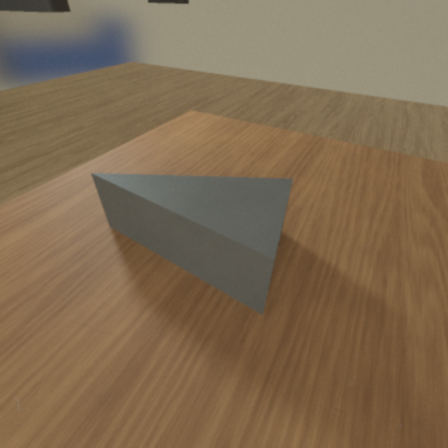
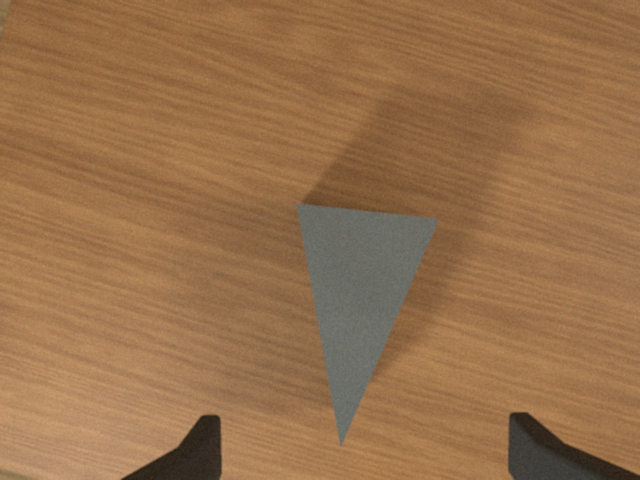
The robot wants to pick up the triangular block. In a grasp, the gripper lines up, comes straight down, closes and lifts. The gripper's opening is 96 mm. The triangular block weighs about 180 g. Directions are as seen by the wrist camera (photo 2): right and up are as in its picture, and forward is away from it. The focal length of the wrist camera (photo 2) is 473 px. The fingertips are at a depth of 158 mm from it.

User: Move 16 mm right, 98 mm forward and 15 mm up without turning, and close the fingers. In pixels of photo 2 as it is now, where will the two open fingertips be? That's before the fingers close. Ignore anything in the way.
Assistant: (289, 339) and (466, 338)

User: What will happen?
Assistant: It's held firmly, and lifts cleanly.

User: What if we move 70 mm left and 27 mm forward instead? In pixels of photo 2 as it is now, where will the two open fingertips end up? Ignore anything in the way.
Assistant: (58, 416) and (303, 413)
